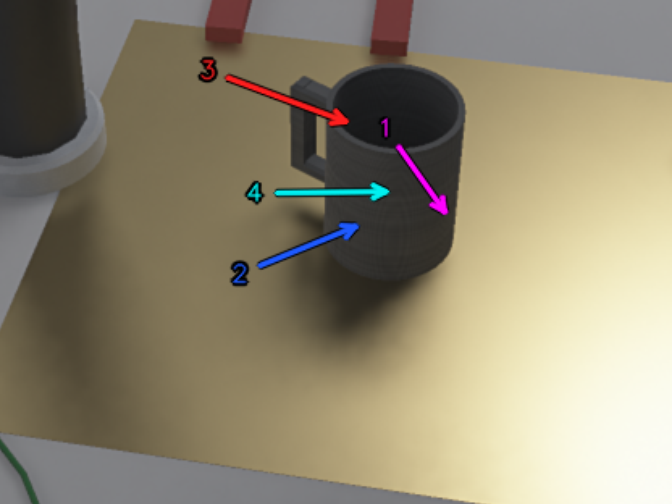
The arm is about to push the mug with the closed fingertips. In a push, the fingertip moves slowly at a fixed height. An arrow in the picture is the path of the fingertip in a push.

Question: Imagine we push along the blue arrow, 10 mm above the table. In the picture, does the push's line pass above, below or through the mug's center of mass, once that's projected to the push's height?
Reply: Through it

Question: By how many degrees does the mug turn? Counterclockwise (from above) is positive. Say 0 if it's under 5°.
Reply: 0
